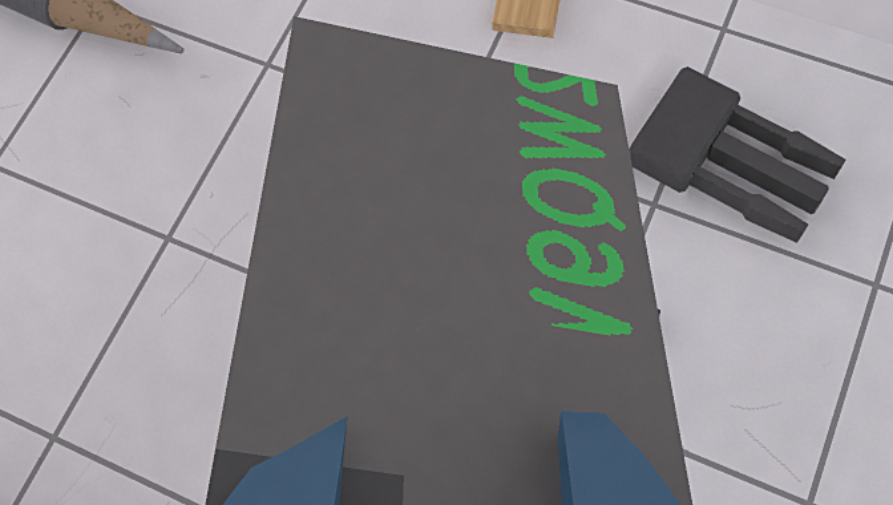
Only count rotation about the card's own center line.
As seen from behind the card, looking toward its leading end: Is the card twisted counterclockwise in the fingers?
no
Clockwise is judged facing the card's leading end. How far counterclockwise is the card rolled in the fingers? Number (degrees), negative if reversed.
15
